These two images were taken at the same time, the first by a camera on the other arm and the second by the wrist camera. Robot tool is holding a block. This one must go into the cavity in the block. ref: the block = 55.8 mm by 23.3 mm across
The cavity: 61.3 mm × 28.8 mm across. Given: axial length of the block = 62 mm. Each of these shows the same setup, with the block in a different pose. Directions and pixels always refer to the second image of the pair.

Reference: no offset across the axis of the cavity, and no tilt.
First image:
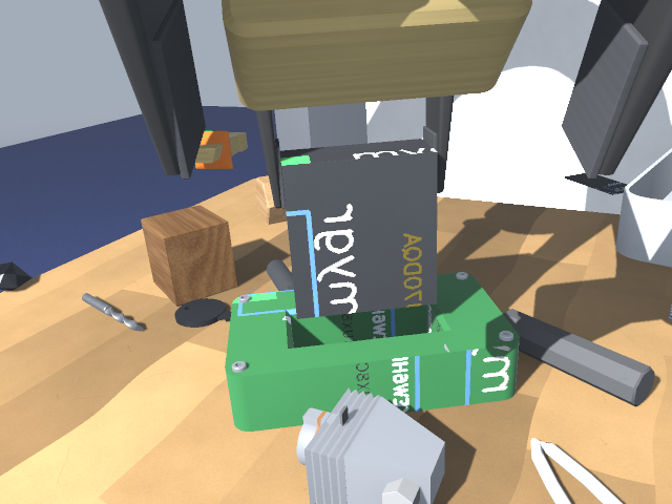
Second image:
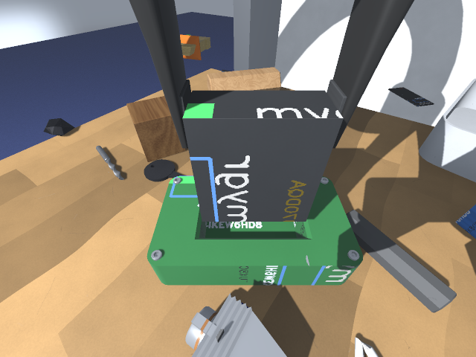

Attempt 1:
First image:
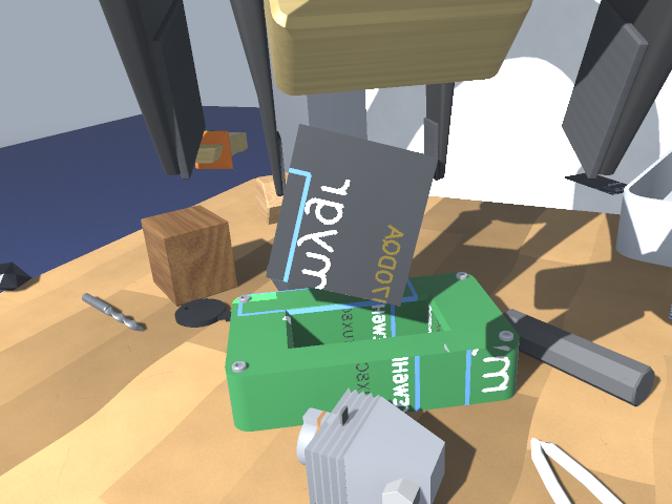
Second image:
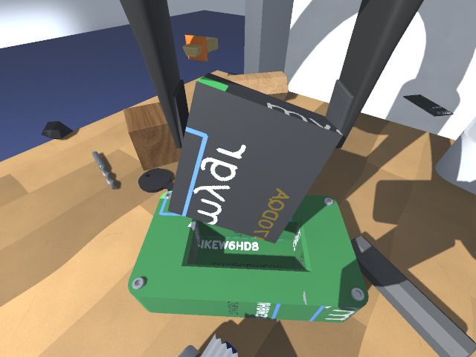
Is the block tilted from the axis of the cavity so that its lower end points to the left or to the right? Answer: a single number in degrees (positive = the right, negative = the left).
-19

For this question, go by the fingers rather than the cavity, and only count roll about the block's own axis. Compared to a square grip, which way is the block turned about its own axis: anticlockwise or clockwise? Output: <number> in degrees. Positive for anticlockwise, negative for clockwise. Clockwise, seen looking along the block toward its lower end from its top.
-5

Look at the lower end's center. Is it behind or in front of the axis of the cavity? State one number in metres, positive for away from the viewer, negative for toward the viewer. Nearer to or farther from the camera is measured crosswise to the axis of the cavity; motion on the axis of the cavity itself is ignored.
0.009
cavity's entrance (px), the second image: [246, 239]

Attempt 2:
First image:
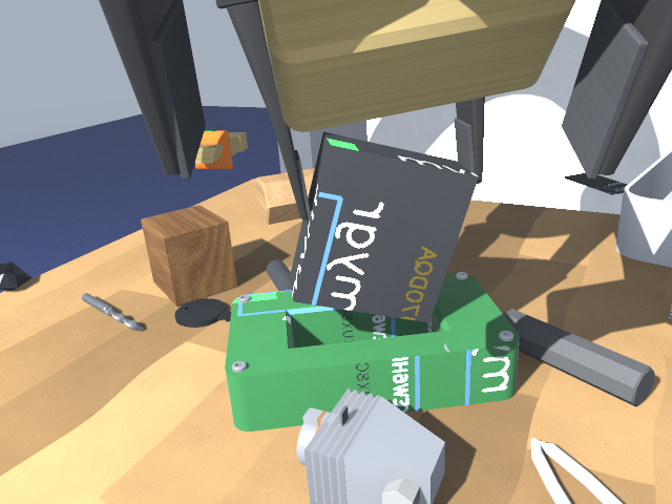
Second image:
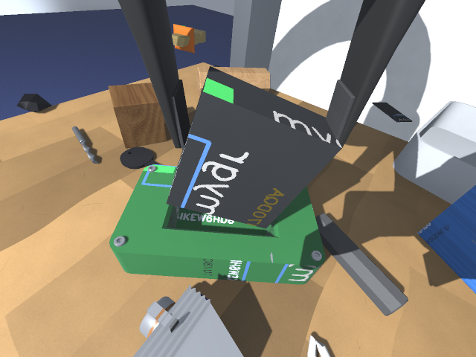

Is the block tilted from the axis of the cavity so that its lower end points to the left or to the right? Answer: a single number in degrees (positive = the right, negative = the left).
-17

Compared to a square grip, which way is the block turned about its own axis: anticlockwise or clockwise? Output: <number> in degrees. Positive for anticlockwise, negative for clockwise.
0

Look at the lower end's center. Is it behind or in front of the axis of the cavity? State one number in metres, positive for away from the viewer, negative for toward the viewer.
-0.002
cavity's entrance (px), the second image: [223, 209]
